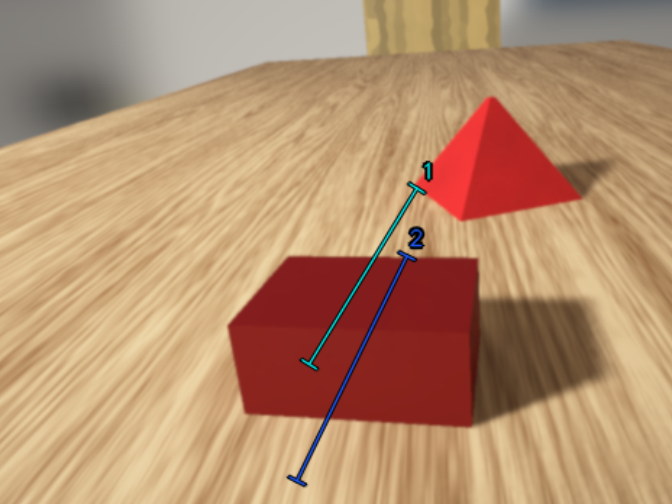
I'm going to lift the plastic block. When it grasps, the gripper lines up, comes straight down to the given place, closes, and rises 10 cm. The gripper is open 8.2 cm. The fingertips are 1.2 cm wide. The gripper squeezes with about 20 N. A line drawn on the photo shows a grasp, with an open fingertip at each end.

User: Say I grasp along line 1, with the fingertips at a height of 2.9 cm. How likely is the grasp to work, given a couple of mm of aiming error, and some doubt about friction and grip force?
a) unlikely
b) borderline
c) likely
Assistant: a
